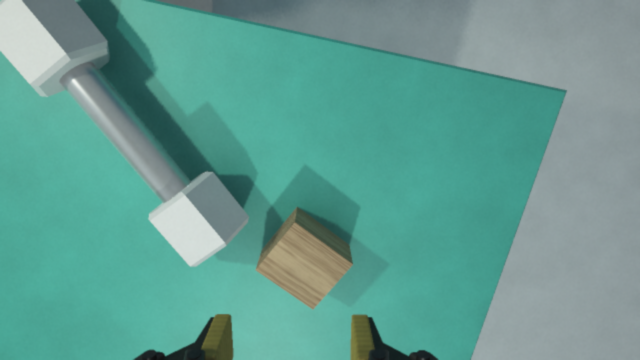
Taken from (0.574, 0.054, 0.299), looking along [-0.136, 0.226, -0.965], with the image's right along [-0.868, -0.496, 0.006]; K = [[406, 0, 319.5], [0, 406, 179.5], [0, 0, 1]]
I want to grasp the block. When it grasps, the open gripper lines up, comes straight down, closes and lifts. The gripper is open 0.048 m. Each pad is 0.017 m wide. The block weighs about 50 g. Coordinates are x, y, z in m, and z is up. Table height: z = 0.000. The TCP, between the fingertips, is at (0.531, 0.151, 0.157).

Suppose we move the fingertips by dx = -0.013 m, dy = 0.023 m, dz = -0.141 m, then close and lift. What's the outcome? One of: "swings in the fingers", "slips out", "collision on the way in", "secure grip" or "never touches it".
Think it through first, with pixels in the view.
Open fingertips: (271, 247) and (334, 247)
Their height above the table: 0.015 m
Way in: a finger hits the block at (261, 269).
Answer: collision on the way in
